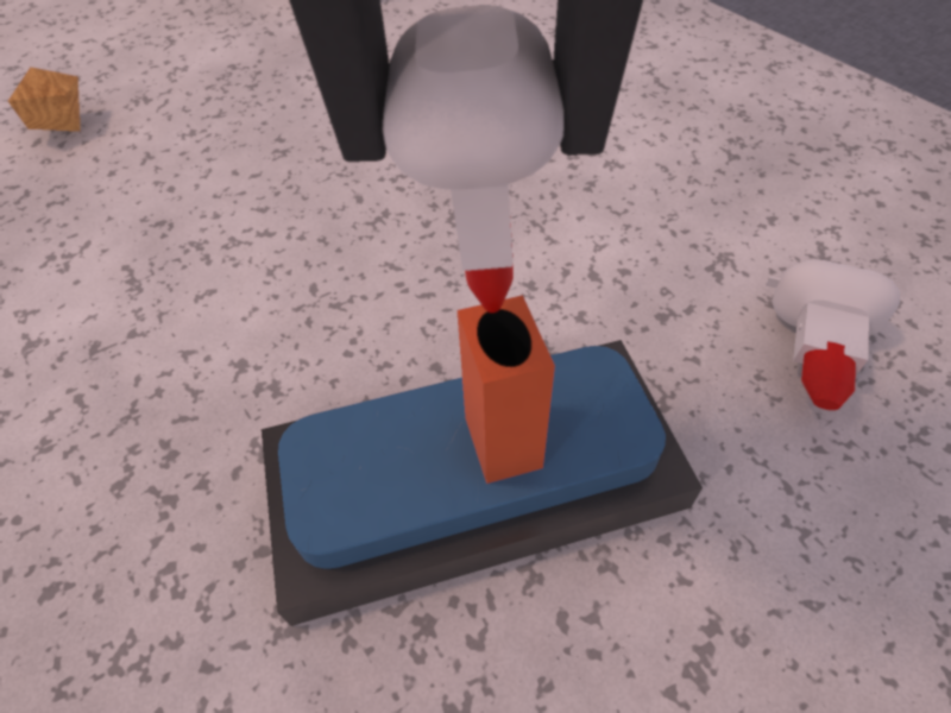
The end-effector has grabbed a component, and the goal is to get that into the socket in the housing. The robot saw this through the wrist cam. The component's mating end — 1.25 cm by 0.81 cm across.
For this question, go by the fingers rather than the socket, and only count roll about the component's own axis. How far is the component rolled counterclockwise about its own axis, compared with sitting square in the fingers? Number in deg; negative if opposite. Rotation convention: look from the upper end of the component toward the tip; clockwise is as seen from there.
1
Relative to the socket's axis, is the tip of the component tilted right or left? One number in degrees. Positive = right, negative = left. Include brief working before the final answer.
Tip at [492, 299]
30 mm back along its center line: [477, 148]
If it were straight, that would be at [490, 150]
The difference has a component of 13.2 px left
At about 7.3 px/mm, that's 13.2 / 7.3 = 1.8 mm
Its upper end leans asin(1.8 / 30) = 3° that way, so its tip points right
=> 3
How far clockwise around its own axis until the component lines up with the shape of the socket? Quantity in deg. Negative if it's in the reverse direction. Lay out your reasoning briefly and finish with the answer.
Across its tip, its midline runs from [480, 300] to [503, 298]
Matched to the socket, that would run from [481, 302] to [502, 296]
So it's rolled about 14° clockwise
=> -14
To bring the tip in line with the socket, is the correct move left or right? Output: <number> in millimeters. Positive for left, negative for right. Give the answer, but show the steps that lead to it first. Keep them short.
Tip at [492, 299], socket at [504, 336]
Gap along the axis ≈ 5.9 mm
Pushed straight in, it lands at [492, 321]
Its miss has a component of 11.5 px left
Scale that way ≈ 5.56 px/mm
Offset = 11.5 / 5.56 = 2.1 mm
=> -2.1
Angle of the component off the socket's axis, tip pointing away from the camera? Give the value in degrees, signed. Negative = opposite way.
-1
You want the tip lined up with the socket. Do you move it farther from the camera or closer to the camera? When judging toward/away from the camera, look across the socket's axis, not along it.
Closer
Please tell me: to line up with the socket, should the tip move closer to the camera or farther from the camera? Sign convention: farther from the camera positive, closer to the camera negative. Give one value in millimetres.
-3.7
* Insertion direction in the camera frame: [0.03, 0.61, 0.79]
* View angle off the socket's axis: 39 deg
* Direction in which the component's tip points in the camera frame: [0.09, 0.62, 0.78]
